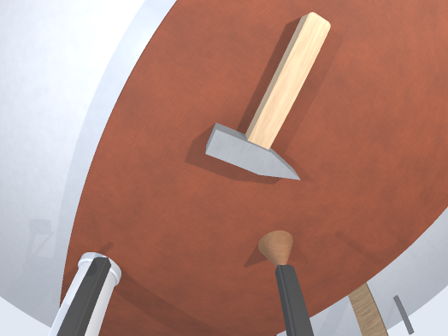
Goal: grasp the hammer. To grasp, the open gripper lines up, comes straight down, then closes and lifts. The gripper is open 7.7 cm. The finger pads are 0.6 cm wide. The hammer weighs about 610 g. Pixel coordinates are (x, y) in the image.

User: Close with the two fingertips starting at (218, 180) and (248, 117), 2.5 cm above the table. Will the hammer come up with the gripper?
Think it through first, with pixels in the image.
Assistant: Way in: clear.
The fingers overlap it by 0.4 cm from their tips.
Width at the pads: 2.8 cm
Once gripped, the pads press on it head-on.
Weight: about 610 g
Center of mass: (251, 146), 2.0 cm horizontally from the middle of where it's gripped
The pads can hold that.
Answer: Yes
